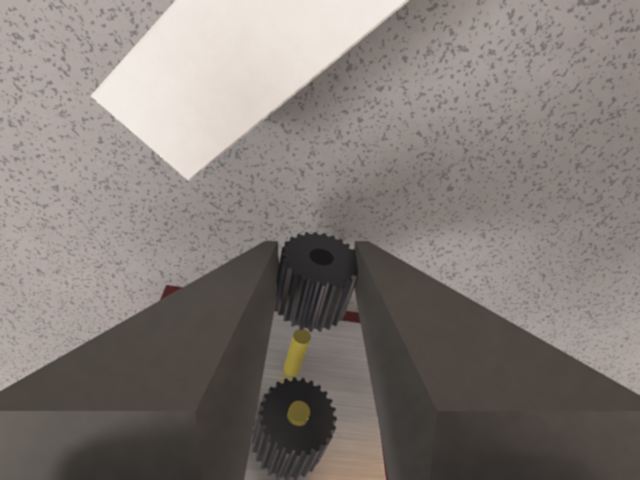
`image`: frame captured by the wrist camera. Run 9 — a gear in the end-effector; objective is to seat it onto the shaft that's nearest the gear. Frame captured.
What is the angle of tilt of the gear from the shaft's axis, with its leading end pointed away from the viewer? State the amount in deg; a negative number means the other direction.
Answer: -1
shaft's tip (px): (302, 336)
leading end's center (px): (309, 302)
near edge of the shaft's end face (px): (299, 343)
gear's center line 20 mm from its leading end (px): (320, 261)
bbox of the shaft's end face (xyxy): [293, 328, 310, 343]
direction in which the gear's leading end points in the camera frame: [-0.19, 0.78, 0.60]
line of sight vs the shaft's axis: 37°
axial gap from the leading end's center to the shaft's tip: 20.5 mm
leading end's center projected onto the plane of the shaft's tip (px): (299, 335)
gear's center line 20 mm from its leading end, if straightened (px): (322, 262)
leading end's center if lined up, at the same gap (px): (312, 302)
